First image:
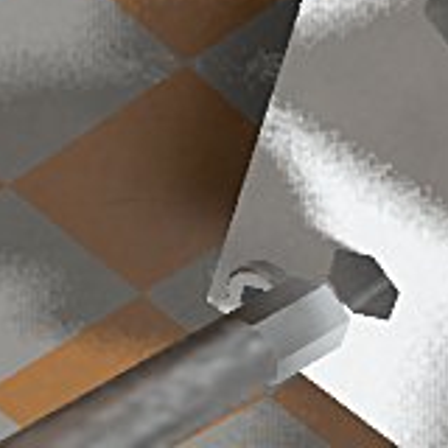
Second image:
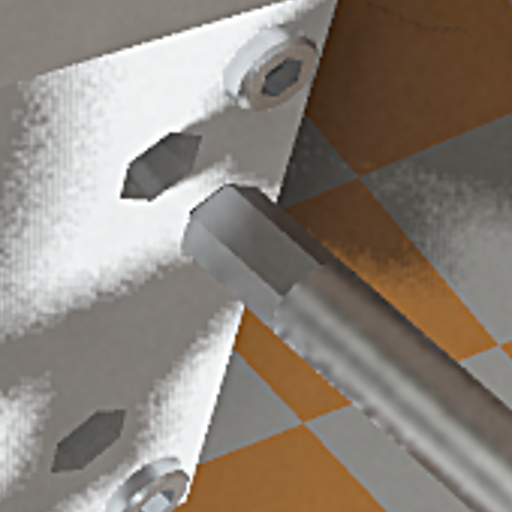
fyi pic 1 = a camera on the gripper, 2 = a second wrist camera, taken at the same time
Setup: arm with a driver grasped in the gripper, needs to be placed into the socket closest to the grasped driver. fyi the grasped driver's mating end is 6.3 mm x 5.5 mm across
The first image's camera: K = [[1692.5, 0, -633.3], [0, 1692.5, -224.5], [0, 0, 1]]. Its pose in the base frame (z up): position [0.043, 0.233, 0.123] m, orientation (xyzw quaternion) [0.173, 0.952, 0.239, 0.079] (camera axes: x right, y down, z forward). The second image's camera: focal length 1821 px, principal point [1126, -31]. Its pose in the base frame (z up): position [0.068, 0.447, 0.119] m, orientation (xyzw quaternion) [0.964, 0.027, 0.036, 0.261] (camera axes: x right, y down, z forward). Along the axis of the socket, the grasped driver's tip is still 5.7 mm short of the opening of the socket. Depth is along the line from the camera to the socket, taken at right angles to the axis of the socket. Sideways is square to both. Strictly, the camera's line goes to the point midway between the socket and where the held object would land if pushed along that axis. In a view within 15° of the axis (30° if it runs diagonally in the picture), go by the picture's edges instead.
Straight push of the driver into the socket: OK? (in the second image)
Yes. It's lined up and straight, so guide it straight in.
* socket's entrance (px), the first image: [362, 284]
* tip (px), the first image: [319, 309]
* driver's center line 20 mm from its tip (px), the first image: [160, 401]
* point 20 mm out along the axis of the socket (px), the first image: [208, 373]
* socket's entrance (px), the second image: [161, 166]
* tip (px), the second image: [215, 213]
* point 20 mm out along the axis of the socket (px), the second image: [351, 337]
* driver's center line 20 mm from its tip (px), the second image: [410, 387]
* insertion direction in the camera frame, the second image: [-0.79, -0.56, 0.25]
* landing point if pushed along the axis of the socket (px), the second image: [162, 165]
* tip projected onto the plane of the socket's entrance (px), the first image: [361, 284]
